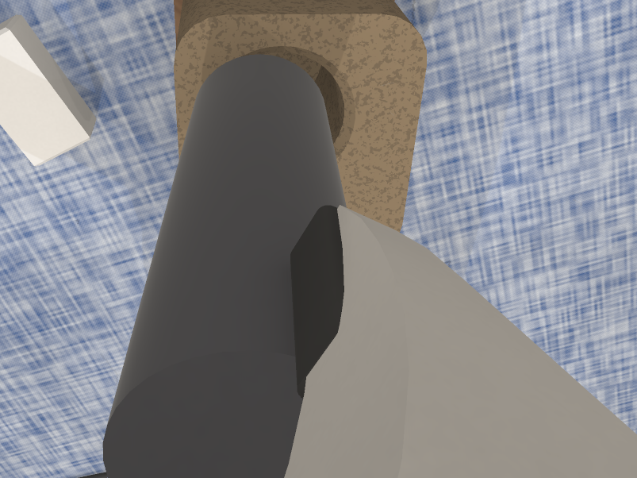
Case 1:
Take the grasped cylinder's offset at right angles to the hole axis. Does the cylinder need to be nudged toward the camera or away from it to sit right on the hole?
Away from it

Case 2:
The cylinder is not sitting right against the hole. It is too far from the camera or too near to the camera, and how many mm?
Too near to the camera, by 4.0 mm.

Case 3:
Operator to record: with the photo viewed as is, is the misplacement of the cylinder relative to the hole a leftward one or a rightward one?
Leftward

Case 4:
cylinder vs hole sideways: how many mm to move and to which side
4.0 mm, right

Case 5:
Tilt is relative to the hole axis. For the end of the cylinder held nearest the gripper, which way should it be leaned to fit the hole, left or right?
right

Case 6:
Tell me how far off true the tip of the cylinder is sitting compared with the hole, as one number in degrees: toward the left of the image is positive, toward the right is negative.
-3.2°

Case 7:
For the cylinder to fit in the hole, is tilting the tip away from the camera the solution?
No

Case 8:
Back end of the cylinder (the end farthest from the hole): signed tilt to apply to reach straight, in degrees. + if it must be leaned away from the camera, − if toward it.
4.3°
